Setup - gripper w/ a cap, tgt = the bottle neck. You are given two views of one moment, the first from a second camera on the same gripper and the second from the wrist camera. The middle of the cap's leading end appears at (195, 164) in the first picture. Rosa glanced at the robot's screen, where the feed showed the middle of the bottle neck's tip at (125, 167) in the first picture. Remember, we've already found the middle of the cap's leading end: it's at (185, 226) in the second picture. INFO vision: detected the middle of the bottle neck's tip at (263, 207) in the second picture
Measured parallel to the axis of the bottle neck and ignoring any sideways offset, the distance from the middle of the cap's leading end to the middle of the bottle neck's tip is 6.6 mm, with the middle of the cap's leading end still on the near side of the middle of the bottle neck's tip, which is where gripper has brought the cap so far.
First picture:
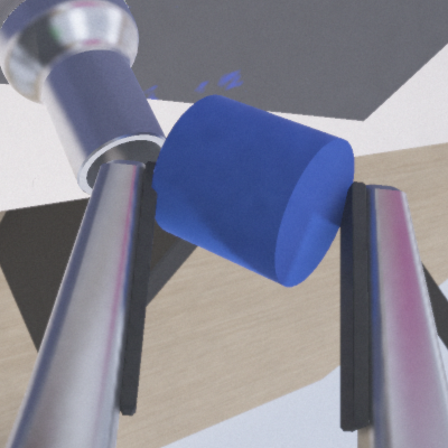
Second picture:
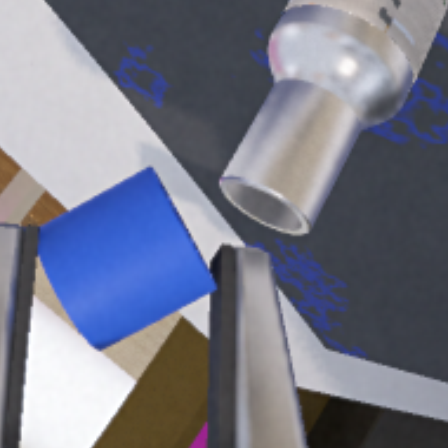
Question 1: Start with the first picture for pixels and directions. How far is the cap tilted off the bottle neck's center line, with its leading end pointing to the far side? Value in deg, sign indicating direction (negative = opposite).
+7
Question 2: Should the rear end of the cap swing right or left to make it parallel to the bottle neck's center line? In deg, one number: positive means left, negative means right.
+34
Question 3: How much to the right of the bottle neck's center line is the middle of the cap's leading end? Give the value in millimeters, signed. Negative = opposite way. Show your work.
Leading end at (195, 164), bottle neck at (125, 167)
Gap along the axis ≈ 6.6 mm
Pushed straight on, it lands at (177, 128)
Its miss has a component of 63.6 px right
Scale that way ≈ 7.13 px/mm
Offset = 63.6 / 7.13 = 8.9 mm
Answer: +8.9
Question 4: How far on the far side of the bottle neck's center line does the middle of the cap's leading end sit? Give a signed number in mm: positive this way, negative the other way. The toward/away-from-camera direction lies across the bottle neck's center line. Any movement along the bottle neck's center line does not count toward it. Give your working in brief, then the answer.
The first picture: leading end at (195, 164), bottle neck at (125, 167)
The second picture: leading end at (185, 226), bottle neck at (263, 207)
Let g be the gap along the axis, d the offset away from the first picture's camera, and s the offset to the right in the first picture
s ≈ 8.9 mm
In the first picture it looks 3.6 mm out along the axis: 0.83 g + 0.55 d - 0.03 s = 3.6
In the second picture it looks 7.6 mm out along the axis: 0.95 g - 0.31 d + 0.05 s = 7.6
Solving: g = 6.6 mm, d = -2.9 mm
Answer: -2.9
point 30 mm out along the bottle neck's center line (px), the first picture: (210, 351)
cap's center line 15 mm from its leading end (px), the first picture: (291, 203)
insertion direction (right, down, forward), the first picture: [-0.41, -0.75, 0.51]
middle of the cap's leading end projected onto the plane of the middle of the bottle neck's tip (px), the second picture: (207, 187)
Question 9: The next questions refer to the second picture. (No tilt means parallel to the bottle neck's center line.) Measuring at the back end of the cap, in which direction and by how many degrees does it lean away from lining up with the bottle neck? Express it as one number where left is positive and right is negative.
+32°
